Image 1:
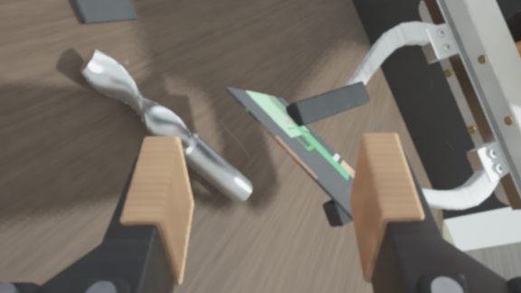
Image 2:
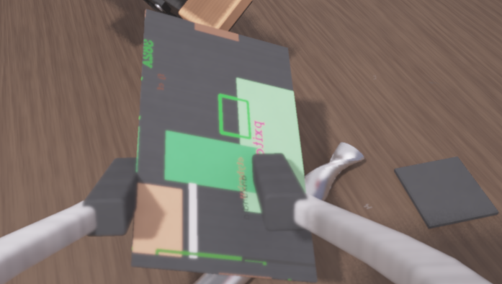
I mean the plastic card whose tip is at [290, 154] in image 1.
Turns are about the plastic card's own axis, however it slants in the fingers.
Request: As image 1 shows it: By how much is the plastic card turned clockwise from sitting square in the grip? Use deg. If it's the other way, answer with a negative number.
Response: -24
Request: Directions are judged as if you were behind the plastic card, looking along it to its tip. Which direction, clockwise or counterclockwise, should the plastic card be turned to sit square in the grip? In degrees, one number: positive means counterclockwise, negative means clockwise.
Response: +24
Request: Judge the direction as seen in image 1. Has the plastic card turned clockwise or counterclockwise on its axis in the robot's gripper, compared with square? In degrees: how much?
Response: 24° counterclockwise
